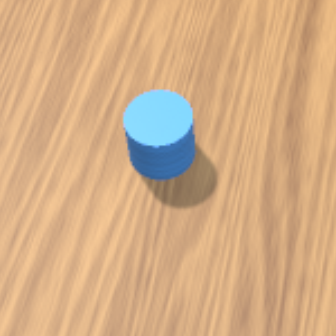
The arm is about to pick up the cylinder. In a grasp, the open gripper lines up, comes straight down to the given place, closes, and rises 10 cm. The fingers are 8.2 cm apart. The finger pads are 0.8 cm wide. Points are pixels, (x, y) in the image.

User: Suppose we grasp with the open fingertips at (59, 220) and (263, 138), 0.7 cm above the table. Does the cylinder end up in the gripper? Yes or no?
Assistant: No
